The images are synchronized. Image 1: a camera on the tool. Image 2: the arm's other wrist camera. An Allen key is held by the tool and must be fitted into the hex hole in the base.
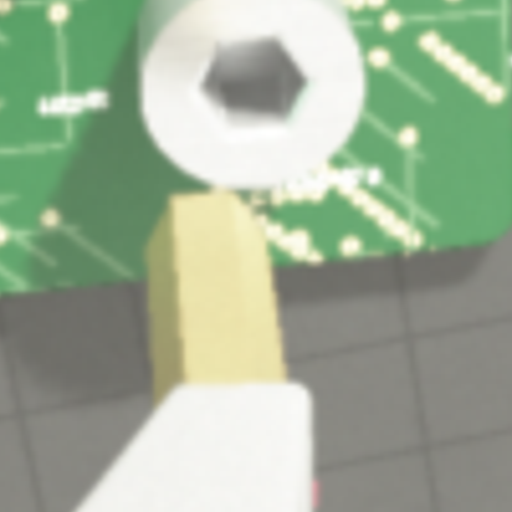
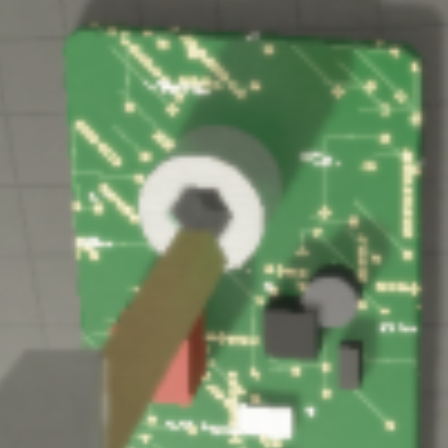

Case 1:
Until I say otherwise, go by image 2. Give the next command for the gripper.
Shift the Allen key 5 mm left and 3 mm down in the image. Then push it straight in.
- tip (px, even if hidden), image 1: [205, 237]
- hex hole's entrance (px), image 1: [253, 88]
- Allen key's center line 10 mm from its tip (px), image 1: [211, 302]
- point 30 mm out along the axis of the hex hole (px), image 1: [286, 262]
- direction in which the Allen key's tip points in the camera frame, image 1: [-0.22, -0.33, 0.92]
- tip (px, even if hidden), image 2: [197, 255]
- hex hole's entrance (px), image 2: [200, 215]
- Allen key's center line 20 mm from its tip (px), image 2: [148, 337]
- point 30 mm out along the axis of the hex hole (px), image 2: [127, 324]
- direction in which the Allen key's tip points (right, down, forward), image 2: [0.17, -0.35, 0.92]
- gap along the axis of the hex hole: 18 mm
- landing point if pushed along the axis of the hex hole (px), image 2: [236, 194]
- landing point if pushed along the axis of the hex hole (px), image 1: [191, 134]
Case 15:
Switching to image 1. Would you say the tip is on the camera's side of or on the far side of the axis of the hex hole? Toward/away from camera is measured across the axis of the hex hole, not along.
far side
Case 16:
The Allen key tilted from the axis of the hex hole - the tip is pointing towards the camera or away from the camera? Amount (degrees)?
0°
